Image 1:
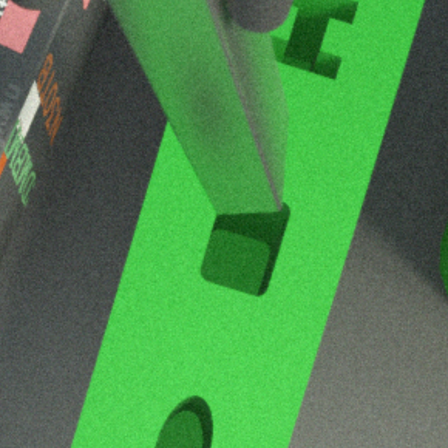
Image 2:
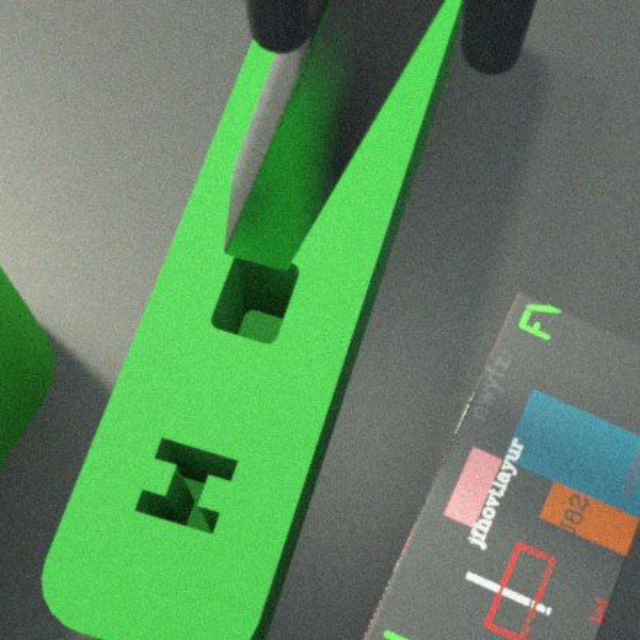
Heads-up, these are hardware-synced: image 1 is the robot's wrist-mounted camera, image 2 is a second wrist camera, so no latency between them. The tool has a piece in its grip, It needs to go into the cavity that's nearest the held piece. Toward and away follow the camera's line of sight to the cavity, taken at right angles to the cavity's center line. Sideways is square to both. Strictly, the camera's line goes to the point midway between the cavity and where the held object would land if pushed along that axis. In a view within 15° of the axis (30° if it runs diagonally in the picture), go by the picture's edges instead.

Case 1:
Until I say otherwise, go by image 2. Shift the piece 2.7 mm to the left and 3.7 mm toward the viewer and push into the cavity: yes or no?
No. That move goes the wrong way. Swing the piece's back end 17° to the left and 6° away from the viewer, pivoting on its leading end. Twist it 13° clockwise, as seen from its back end. Move the piece 2.7 mm to the left and 3.7 mm away from the viewer. Then slide it straight in.
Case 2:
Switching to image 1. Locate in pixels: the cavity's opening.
(245,241)
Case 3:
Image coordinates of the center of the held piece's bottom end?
(251,163)
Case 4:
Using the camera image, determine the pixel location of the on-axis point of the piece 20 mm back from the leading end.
(230,104)
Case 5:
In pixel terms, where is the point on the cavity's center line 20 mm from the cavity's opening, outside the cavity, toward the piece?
(258,208)
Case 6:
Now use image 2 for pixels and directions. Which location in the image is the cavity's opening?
(255,295)
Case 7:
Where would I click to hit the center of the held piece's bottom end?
(260,219)
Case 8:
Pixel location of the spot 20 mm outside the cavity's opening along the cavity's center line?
(248,243)
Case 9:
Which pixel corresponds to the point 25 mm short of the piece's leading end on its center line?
(299,136)
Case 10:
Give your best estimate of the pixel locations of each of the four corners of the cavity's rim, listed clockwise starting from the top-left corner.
(237,246), (302,266), (274,346), (207,326)
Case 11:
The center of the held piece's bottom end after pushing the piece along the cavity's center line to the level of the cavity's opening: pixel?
(269,309)
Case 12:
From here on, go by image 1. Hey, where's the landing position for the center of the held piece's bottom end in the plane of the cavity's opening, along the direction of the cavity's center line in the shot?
(230,226)
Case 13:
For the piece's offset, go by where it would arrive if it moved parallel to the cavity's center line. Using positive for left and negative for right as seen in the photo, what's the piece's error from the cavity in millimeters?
+4.1 mm
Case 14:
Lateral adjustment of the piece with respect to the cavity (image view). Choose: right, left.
Right
